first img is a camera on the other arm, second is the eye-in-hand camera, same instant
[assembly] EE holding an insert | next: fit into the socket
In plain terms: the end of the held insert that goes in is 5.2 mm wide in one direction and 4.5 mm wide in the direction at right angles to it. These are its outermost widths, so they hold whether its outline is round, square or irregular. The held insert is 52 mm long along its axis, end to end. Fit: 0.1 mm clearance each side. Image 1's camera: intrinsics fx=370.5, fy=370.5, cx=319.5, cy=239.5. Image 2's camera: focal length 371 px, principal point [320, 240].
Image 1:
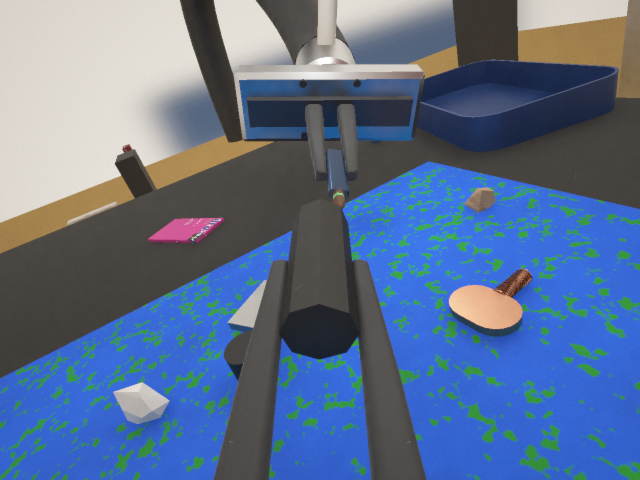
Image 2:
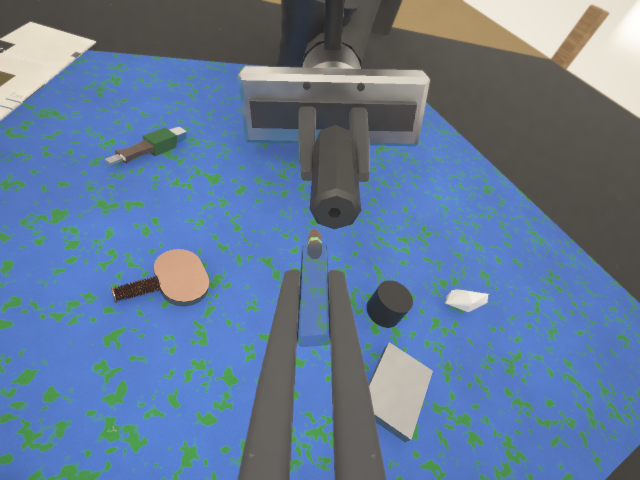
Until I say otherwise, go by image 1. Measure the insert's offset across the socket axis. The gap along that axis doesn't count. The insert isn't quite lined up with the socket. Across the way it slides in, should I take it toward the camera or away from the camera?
toward
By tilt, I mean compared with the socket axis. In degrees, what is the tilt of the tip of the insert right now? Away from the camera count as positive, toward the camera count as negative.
+5°
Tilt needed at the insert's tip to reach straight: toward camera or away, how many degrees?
Toward, 5°
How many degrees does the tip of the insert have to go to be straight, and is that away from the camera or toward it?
5°, toward the camera
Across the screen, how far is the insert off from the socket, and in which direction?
7.7 mm to the right
